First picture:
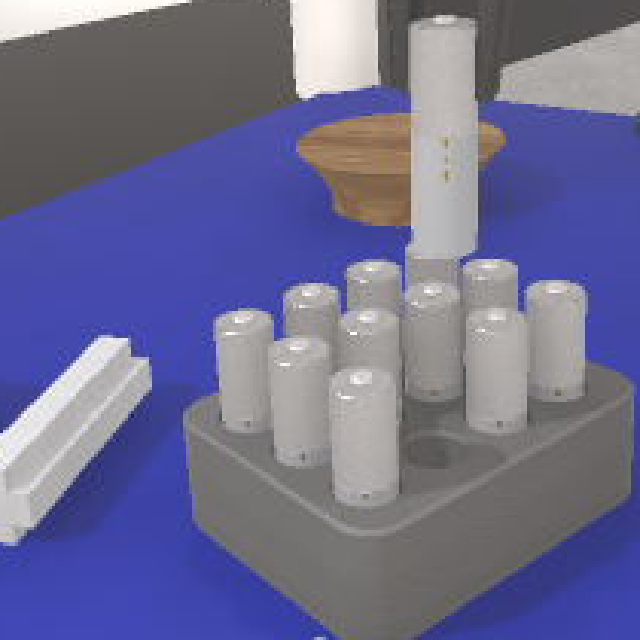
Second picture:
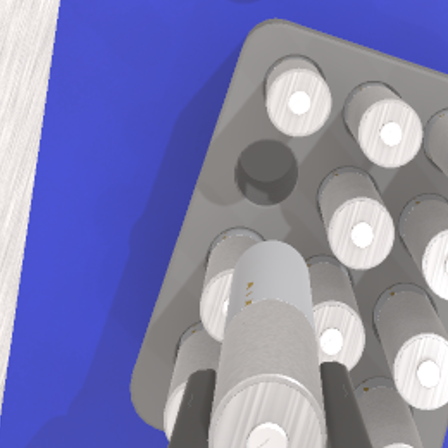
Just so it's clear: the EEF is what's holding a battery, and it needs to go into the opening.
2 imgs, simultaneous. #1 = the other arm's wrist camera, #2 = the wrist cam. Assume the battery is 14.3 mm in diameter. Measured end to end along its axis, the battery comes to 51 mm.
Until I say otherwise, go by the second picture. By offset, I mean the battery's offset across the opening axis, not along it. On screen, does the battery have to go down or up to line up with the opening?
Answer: Up

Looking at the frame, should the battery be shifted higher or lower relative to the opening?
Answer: Higher
